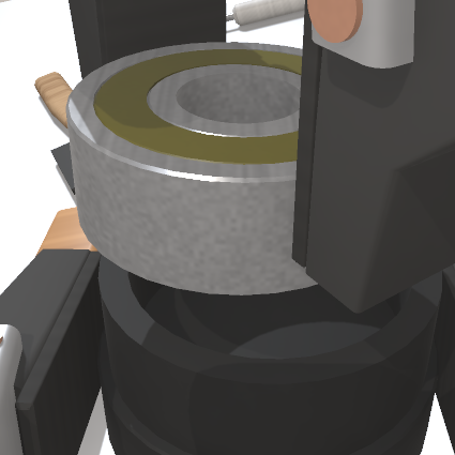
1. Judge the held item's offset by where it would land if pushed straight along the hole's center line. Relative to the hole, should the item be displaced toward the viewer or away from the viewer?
Away from the viewer
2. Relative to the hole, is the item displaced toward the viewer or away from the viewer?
Toward the viewer
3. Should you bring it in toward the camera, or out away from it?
Out away from it
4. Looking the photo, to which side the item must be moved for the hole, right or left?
Right
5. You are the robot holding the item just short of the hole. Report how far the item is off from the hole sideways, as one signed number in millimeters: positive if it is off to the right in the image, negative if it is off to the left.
-4.0 mm
